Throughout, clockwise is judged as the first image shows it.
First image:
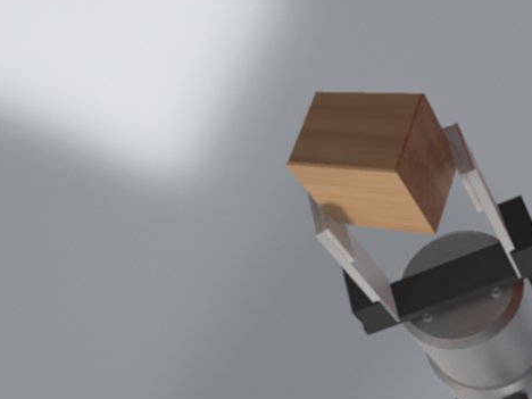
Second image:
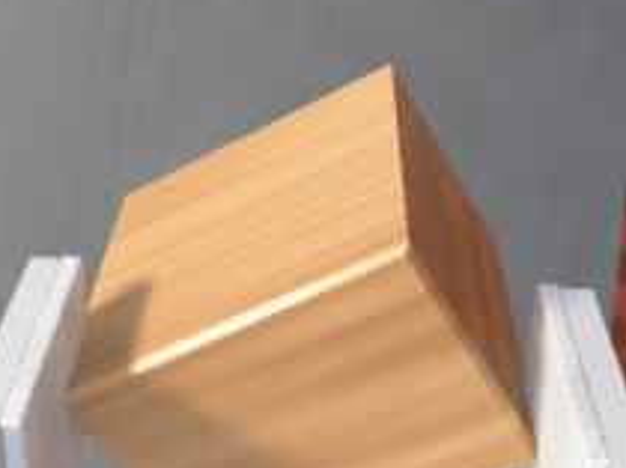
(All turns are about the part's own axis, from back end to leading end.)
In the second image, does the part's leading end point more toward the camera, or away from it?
Away

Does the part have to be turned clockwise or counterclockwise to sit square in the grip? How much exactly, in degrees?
32 degrees counterclockwise
